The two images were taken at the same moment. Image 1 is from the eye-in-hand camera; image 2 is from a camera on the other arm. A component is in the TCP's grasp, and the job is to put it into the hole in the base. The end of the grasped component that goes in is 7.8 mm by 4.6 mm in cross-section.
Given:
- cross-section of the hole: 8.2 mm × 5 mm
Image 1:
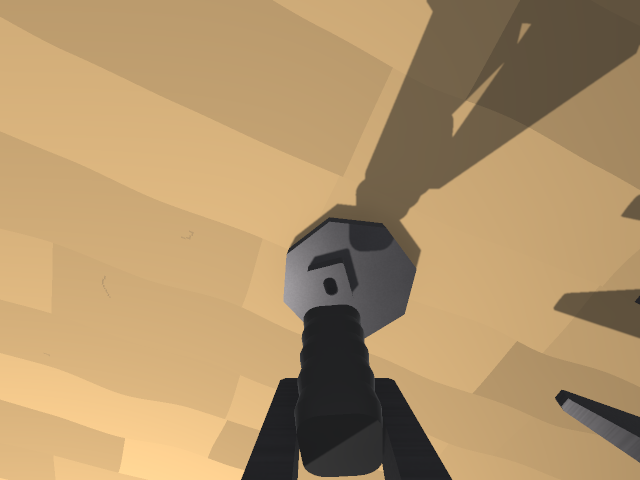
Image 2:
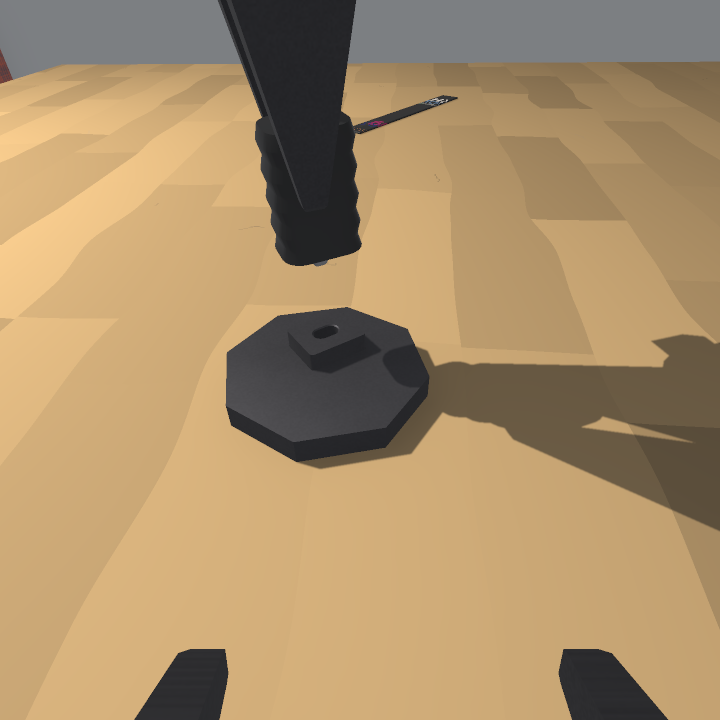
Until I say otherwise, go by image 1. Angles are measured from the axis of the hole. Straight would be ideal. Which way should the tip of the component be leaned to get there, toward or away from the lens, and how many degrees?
Away from the lens, 3°
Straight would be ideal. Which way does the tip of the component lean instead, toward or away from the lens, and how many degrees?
Toward the lens, 3°
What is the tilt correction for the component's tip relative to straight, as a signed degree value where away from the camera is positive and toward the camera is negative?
+3°
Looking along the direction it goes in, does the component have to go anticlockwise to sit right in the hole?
Yes
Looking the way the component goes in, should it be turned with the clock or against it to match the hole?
Against it
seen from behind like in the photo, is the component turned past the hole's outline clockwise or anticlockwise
clockwise
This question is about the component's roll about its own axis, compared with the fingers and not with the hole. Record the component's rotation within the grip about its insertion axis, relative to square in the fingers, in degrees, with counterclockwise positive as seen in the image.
+5°
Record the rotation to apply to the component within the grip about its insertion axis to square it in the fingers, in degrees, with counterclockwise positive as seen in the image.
-5°
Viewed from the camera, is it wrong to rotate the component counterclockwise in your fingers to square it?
Yes
